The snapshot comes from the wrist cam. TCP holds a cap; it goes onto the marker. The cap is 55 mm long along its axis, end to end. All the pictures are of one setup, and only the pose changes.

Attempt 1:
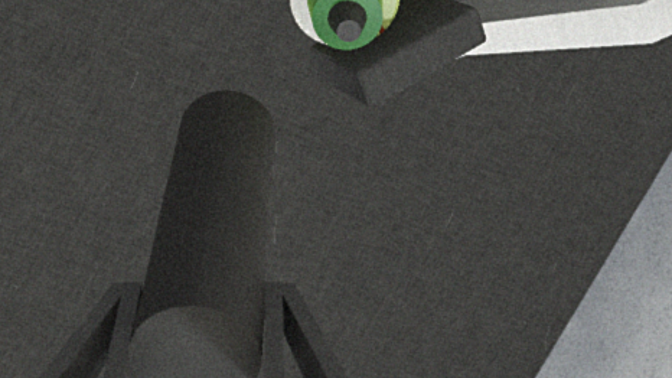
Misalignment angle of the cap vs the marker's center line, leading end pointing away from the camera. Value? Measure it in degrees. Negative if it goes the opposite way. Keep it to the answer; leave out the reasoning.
0
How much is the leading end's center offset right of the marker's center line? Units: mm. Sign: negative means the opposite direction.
-21.5
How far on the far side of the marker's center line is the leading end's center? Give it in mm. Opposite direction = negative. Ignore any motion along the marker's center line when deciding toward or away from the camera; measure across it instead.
18.2

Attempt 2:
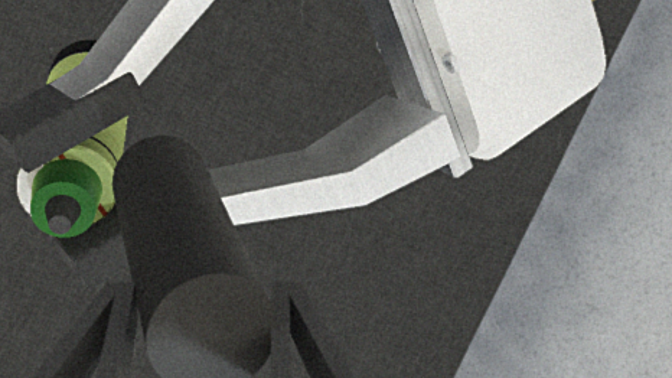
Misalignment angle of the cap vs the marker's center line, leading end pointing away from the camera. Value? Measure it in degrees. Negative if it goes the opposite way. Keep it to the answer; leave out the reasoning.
10
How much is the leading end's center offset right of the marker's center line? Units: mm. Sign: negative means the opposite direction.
17.2
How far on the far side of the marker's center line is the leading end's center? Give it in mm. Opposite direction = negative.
-16.0

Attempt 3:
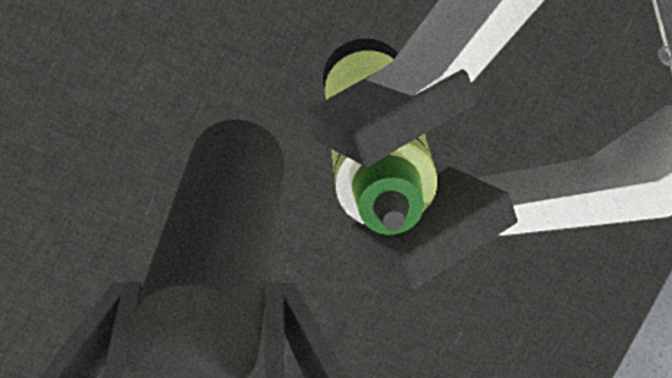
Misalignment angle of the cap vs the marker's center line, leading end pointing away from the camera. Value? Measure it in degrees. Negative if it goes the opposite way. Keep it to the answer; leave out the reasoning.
4
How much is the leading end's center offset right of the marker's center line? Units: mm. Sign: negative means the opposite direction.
-28.3
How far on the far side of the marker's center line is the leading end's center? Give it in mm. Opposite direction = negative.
-15.9

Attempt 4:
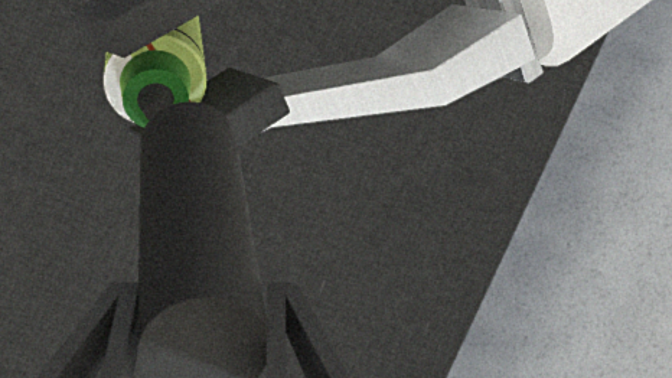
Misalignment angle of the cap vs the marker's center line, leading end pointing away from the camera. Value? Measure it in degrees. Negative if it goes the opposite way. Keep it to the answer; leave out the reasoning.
-1
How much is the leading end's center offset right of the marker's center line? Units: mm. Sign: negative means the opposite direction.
5.7
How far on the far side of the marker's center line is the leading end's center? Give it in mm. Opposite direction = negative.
2.4
